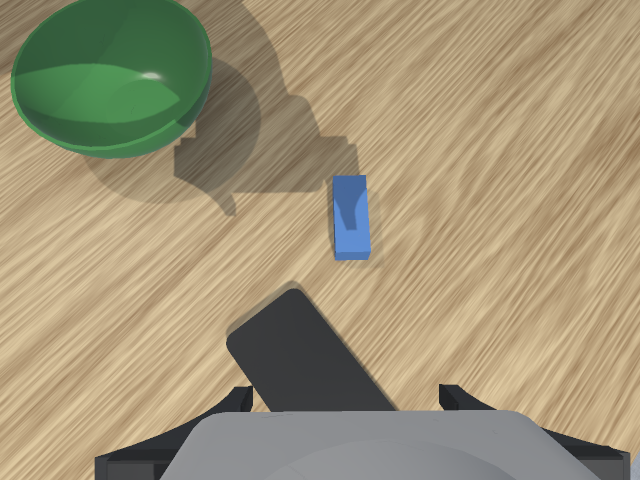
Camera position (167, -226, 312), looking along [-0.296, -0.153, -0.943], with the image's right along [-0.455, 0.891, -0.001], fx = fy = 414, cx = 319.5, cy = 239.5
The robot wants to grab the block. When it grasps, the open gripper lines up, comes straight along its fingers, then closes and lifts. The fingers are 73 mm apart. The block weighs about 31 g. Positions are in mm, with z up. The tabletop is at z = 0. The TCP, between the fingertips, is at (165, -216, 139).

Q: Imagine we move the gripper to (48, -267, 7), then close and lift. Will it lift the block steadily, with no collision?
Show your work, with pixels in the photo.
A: Open fingertips: (296, 220) and (388, 219)
Their height above the table: 7 mm
Way in: clear.
The fingers overlap it by 17 mm from their tips.
Width at the pads: 25 mm
Once gripped, the pads press on it head-on.
Weight: about 31 g
Center of mass: (350, 217)
The pads can hold that.
Answer: Yes

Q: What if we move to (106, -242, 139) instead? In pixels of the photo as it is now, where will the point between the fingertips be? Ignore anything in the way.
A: (351, 240)

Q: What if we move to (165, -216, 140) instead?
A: (346, 394)
